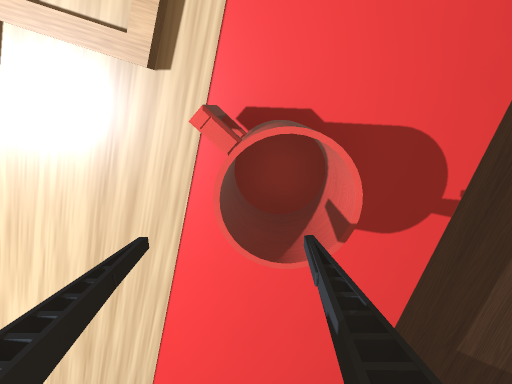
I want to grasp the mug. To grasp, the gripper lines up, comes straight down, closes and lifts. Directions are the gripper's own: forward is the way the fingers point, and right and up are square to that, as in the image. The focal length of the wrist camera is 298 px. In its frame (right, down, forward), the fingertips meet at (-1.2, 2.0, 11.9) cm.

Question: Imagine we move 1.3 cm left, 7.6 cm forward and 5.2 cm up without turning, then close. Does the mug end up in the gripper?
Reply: No.

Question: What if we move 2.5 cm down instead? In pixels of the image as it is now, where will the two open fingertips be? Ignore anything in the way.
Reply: (156, 296) and (302, 295)

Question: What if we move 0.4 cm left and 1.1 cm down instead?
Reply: (143, 267) and (294, 265)
